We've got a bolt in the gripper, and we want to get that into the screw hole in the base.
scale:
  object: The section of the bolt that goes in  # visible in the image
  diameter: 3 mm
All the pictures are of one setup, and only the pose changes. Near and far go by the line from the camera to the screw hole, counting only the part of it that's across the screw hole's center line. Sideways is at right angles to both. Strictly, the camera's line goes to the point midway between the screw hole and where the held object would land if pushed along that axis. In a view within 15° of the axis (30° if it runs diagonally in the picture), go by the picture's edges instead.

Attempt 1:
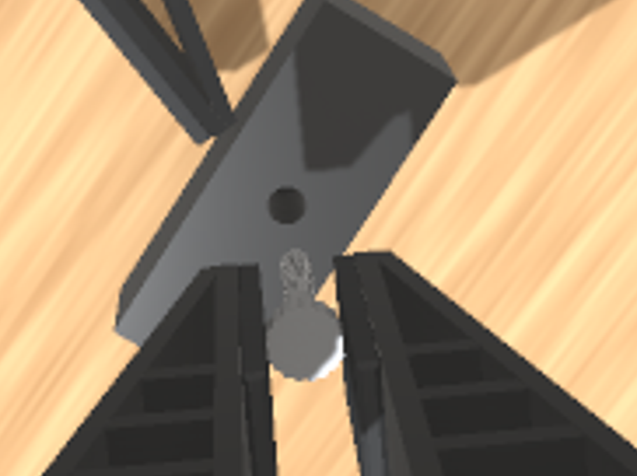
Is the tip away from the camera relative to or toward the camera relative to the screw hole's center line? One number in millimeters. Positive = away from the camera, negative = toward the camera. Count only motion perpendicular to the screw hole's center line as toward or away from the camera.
-1.1
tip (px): [295, 263]
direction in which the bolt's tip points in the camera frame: [-0.01, -0.25, 0.97]
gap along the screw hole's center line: 22.7 mm

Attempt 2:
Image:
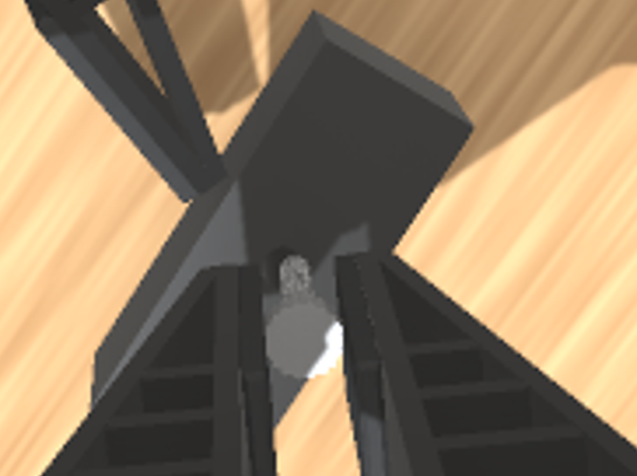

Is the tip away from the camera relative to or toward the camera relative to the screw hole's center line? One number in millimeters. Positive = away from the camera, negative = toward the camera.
-0.1
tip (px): [294, 270]
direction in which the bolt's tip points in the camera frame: [-0.01, -0.20, 0.98]
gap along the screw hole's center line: 1.6 mm

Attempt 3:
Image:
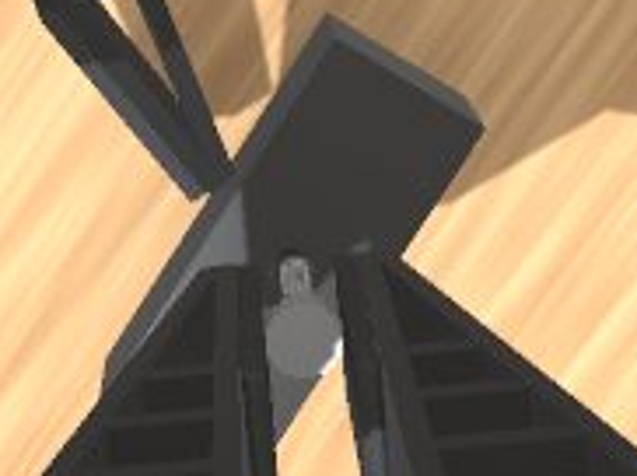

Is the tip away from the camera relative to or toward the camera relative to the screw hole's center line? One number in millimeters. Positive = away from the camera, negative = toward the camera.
0.0
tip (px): [294, 270]
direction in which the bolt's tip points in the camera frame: [-0.01, -0.20, 0.98]
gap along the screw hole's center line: 0.2 mm

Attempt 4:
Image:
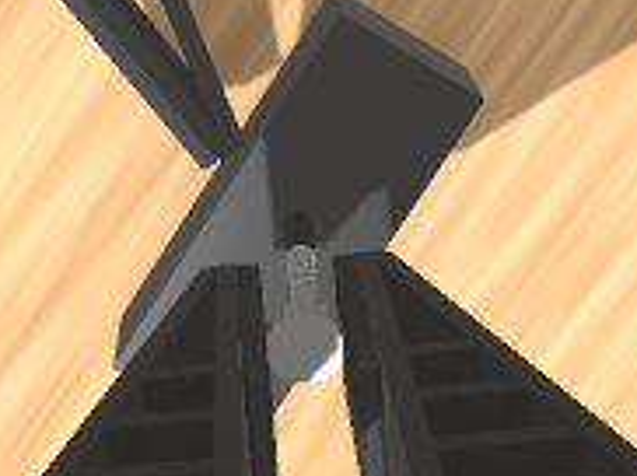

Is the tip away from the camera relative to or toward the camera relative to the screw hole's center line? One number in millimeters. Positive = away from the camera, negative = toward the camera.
-0.5
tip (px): [301, 258]
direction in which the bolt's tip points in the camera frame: [0.02, -0.30, 0.96]
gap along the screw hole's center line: 8.6 mm

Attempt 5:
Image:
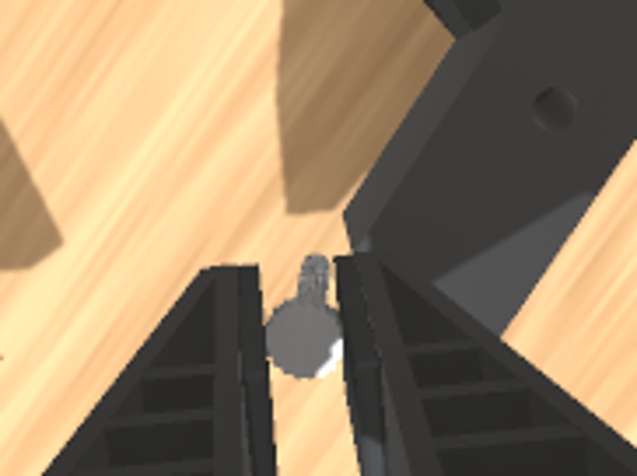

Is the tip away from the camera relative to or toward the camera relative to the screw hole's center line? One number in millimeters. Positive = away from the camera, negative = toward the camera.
4.6
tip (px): [316, 266]
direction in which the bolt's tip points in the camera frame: [0.10, -0.22, 0.97]
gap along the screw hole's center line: 1.2 mm

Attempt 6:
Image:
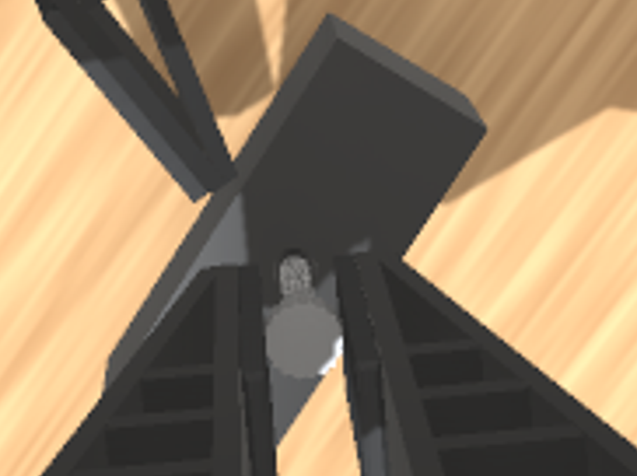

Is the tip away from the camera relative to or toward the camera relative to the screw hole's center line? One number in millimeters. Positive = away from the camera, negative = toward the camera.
0.0
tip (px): [294, 270]
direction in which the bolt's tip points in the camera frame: [-0.01, -0.20, 0.98]
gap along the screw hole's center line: 0.2 mm

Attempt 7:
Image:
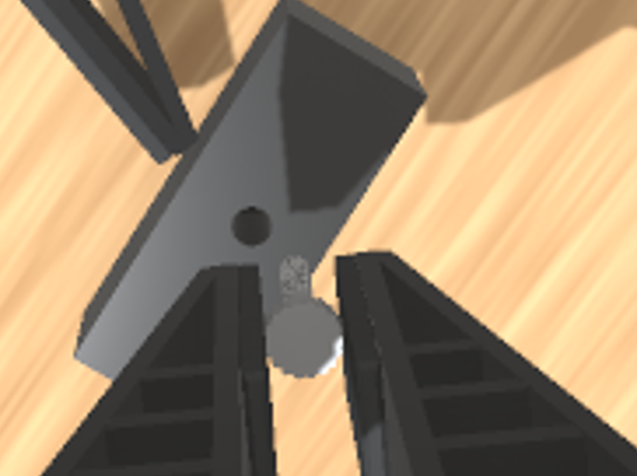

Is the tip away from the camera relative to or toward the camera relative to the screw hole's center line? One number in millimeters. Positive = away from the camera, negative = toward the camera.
0.0
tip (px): [294, 270]
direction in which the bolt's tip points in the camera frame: [-0.01, -0.20, 0.98]
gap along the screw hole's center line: 15.9 mm

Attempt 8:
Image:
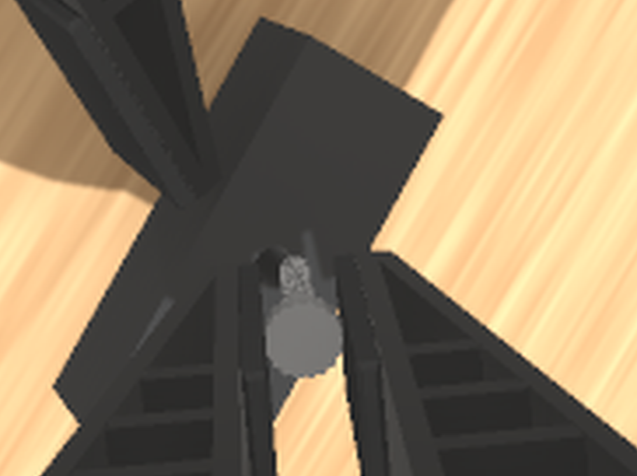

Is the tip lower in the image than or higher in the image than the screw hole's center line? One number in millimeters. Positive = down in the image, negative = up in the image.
-0.5
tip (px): [294, 270]
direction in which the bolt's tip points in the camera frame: [-0.01, -0.20, 0.98]
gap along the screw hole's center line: 2.9 mm
